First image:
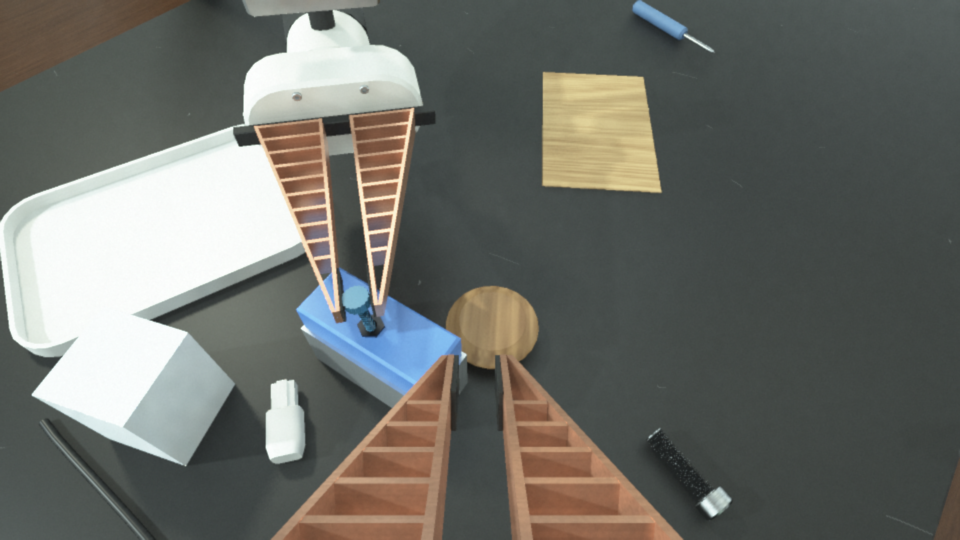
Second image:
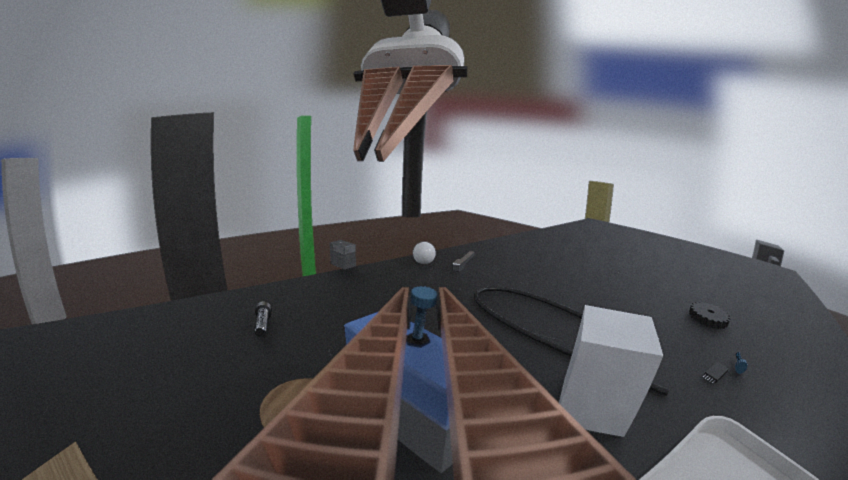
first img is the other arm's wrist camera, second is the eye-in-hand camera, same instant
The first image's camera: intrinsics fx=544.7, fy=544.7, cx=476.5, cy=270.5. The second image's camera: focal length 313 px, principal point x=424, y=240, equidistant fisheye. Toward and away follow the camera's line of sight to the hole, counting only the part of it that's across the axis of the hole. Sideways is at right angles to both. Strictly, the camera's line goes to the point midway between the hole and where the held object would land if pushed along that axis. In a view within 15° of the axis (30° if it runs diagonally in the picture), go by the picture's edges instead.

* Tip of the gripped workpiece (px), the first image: x=371, y=326
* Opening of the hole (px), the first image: x=370, y=325
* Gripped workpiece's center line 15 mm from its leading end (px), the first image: x=361, y=309
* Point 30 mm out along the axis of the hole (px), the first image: x=359, y=289
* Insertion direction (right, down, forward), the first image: [0.00, 0.57, 0.82]
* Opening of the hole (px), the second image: x=417, y=338
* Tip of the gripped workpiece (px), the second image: x=417, y=336
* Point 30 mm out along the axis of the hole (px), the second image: x=418, y=281
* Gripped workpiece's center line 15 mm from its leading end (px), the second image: x=421, y=310
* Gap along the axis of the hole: 0.5 mm
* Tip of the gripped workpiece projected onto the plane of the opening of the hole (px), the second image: x=417, y=336
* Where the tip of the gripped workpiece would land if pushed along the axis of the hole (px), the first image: x=371, y=327
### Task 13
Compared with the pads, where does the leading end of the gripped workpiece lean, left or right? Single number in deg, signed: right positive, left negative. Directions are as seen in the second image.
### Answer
-8
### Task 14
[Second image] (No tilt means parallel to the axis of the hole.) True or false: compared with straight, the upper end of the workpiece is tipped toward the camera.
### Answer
True
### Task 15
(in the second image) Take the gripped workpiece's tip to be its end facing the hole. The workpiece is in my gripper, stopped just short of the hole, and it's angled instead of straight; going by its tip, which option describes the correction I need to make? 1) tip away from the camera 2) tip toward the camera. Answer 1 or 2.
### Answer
2
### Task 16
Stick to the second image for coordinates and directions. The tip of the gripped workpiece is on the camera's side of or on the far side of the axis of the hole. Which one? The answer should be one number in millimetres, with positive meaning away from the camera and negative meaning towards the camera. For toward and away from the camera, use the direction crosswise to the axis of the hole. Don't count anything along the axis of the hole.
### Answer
1.3
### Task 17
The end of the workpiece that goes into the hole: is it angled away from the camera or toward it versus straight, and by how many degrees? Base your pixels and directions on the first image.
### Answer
Toward the camera, 5°
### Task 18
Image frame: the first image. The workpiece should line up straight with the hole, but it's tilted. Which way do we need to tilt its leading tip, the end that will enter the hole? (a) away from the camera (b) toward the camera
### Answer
a
